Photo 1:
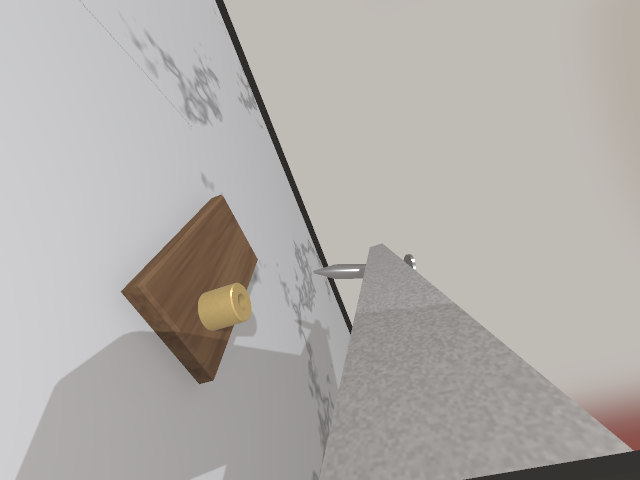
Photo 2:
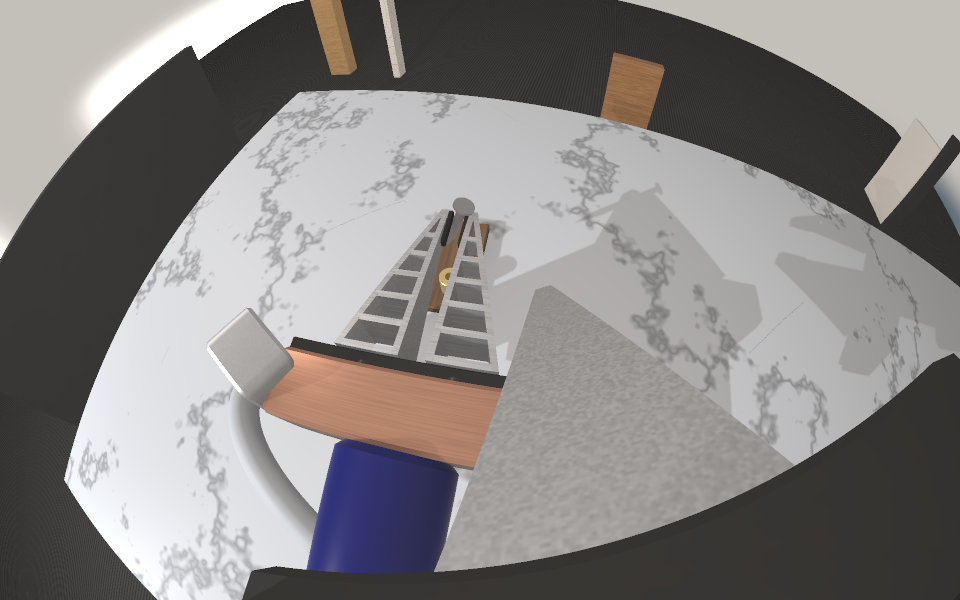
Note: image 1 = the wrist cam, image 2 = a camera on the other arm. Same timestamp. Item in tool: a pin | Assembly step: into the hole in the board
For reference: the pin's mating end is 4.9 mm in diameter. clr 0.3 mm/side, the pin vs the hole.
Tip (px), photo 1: (313, 272)
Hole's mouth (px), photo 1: (242, 301)
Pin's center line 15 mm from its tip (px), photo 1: (358, 271)
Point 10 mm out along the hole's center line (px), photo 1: (269, 293)
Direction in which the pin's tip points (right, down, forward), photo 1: [-1.00, 0.01, -0.03]
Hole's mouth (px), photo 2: (449, 276)
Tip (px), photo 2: (447, 244)
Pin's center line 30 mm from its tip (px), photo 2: (462, 209)
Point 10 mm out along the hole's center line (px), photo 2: (447, 266)
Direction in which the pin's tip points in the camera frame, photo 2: [-0.32, 0.44, 0.84]
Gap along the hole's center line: 0.025 m
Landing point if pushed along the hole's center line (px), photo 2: (451, 269)
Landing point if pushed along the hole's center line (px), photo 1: (245, 292)

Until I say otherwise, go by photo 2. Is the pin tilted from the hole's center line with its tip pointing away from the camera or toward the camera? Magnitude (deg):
Away, 5.8°

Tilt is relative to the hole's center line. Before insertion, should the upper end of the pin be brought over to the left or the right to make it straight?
left

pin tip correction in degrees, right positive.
19.6

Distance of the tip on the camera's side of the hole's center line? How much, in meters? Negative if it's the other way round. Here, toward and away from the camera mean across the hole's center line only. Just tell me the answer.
-0.004

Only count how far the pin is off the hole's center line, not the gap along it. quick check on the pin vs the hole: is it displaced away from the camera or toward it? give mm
away from the camera, 4 mm
